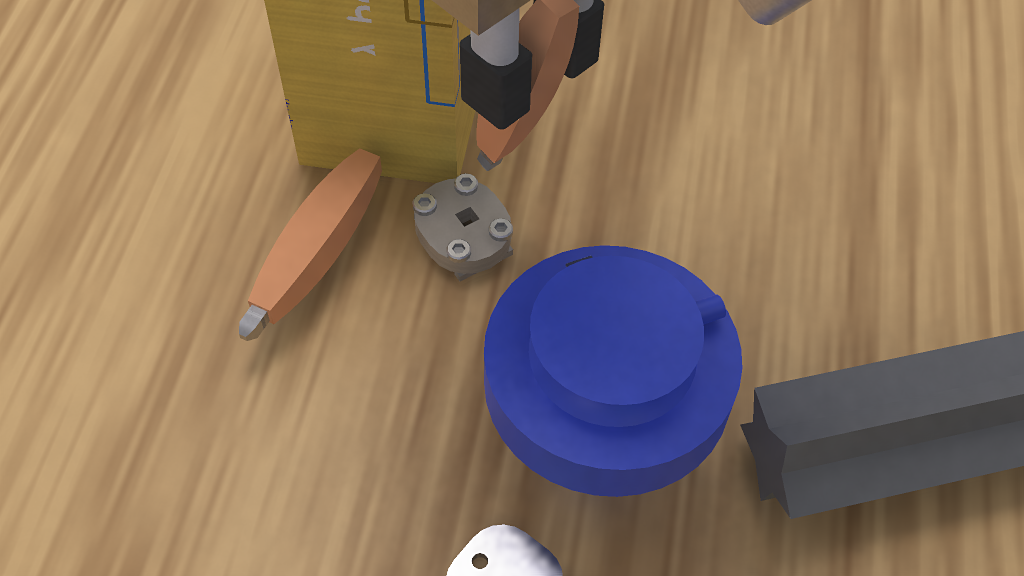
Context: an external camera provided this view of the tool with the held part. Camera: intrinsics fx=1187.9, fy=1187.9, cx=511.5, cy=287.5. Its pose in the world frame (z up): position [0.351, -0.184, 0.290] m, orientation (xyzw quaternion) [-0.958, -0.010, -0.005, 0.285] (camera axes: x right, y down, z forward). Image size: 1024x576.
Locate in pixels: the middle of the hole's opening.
(467,216)
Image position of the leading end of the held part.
(486,166)
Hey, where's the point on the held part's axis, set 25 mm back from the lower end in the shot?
(510,111)
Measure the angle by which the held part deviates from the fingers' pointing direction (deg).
15
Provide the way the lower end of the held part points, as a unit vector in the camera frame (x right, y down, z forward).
[-0.26, 0.47, 0.84]
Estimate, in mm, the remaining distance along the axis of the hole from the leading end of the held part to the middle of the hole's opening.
19.1 mm
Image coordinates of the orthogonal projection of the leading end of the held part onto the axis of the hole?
(466,174)
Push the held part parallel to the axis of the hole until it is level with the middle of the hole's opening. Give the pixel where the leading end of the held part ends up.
(486,209)
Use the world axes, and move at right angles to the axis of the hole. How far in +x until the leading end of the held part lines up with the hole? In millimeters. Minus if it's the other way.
-5.4
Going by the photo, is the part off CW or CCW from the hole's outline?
It's off 12° CCW.
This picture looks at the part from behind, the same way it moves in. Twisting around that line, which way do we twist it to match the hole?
Clockwise.
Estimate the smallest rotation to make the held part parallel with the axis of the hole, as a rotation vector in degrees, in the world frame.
[-4, -14, 0]
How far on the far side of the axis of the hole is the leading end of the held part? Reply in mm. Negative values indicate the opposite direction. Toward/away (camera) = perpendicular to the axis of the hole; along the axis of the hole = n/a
2.6
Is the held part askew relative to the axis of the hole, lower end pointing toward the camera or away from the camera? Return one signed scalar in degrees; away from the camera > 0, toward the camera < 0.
5
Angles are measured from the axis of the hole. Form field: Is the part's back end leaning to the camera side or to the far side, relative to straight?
The back end leans 5° to the camera side.
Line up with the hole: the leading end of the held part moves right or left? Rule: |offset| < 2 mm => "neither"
Left
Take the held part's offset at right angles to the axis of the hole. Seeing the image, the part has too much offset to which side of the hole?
The right
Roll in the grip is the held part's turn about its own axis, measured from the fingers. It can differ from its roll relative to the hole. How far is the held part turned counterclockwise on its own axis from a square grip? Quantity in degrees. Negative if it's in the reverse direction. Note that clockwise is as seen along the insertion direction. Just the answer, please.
-1
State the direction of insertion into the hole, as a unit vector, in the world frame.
[0.00, 0.00, -1.00]
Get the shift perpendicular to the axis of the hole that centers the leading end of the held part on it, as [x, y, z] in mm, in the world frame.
[-5.4, -2.8, 0.0]
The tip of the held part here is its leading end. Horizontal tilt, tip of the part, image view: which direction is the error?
Left
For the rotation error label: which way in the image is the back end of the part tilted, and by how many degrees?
Right, 14°
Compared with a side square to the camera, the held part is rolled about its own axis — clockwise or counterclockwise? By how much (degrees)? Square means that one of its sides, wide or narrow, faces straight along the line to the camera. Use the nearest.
28 degrees clockwise
